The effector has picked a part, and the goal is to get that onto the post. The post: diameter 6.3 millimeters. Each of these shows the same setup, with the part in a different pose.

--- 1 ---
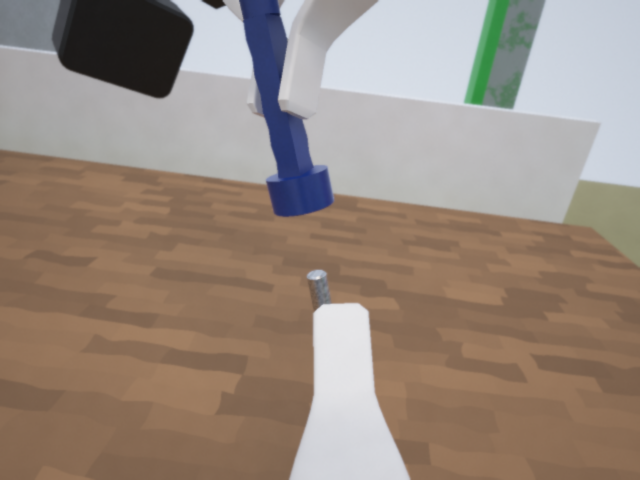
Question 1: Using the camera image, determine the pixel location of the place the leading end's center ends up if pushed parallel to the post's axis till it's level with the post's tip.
(318, 279)

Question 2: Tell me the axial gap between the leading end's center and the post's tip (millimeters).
23.4 mm

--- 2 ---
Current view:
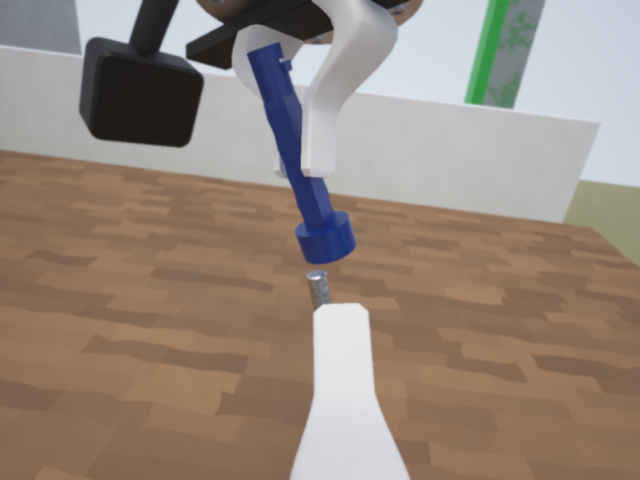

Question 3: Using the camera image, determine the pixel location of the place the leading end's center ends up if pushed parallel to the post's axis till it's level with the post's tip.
(332, 263)

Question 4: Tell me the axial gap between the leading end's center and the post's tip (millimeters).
4.7 mm

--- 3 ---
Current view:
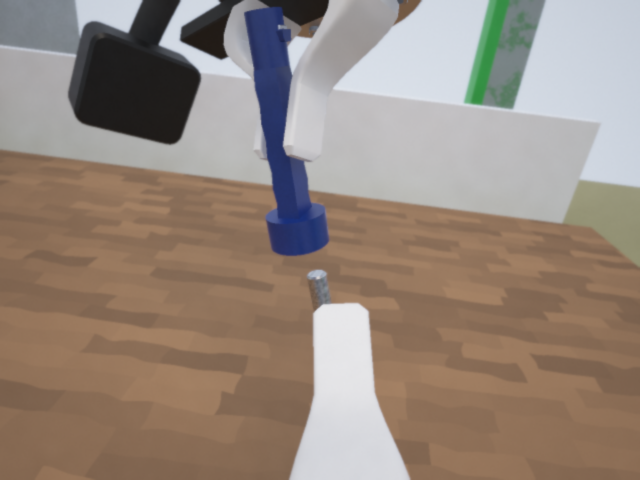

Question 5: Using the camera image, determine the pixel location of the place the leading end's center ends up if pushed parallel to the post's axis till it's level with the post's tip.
(307, 278)

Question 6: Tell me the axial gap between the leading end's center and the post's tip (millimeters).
11.7 mm
